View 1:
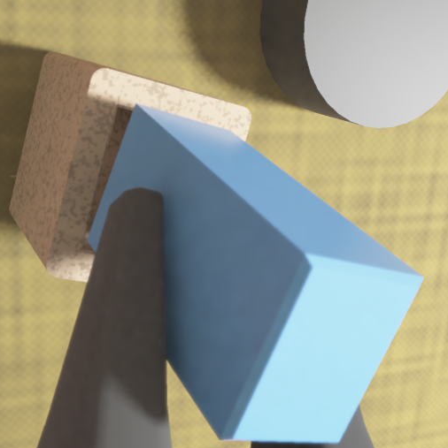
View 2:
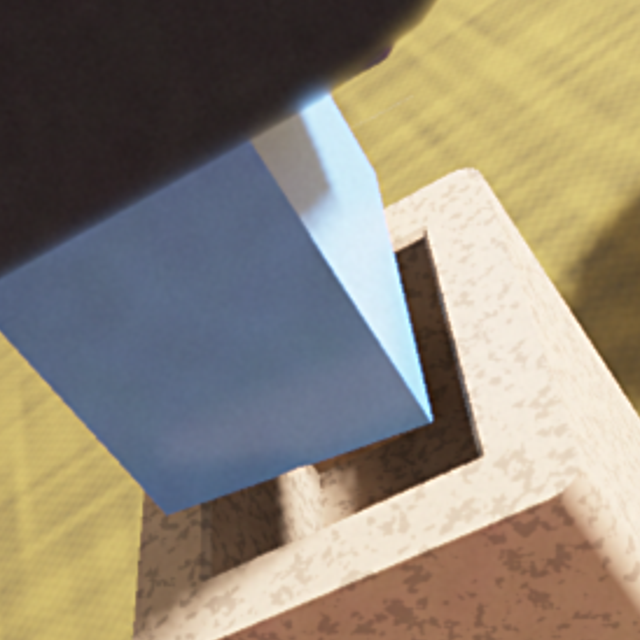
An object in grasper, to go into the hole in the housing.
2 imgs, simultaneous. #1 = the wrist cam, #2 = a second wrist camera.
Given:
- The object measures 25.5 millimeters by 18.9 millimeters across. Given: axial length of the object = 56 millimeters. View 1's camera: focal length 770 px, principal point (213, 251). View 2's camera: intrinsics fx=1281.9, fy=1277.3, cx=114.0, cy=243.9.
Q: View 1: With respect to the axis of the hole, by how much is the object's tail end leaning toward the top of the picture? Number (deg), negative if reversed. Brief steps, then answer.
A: Tip at (157, 182)
50 mm back along its center line: (302, 336)
If it were straight, that would be at (293, 273)
The difference has a component of 68.5 px toward the bottom of the picture
At about 7.54 px/mm, that's 68.5 / 7.54 = 9.1 mm
Its tail end leans asin(9.1 / 50) = 10° that way, so its tip points toward the top of the picture
Answer: -10

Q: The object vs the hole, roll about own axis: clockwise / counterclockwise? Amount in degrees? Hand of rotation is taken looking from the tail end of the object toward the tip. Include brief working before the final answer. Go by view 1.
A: Across its tip, its midline runs from (135, 241) to (180, 120)
Matched to the hole, that would run from (136, 241) to (178, 120)
So it's rolled about 2° clockwise
Answer: clockwise, 2°

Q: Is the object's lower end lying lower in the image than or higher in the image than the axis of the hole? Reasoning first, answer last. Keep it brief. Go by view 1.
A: Tip at (157, 182), hole at (151, 190)
Gap along the axis ≈ 3.7 mm
Pushed straight in, it lands at (150, 178)
Its miss has a component of 12.8 px toward the top of the picture
Scale that way ≈ 5.38 px/mm
Offset = 12.8 / 5.38 = 2.4 mm
Answer: higher
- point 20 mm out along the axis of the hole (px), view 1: (191, 219)
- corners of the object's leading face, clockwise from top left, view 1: (137, 108), (221, 132), (174, 248), (92, 233)
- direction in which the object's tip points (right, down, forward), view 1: [-0.42, -0.46, 0.78]
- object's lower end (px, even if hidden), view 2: (283, 340)
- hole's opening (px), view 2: (322, 389)
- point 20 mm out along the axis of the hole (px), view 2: (163, 187)
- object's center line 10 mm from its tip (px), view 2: (219, 251)
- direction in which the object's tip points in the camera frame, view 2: [0.51, 0.66, 0.55]
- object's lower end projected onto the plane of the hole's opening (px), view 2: (310, 375)

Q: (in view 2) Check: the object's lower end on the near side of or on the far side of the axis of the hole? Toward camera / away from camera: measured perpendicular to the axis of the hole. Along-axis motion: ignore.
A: far side

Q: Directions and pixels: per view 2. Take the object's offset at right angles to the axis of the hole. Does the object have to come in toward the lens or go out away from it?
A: in

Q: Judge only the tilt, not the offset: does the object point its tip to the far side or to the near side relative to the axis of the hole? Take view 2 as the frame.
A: far side

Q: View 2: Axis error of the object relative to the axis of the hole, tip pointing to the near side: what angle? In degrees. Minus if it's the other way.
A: -11
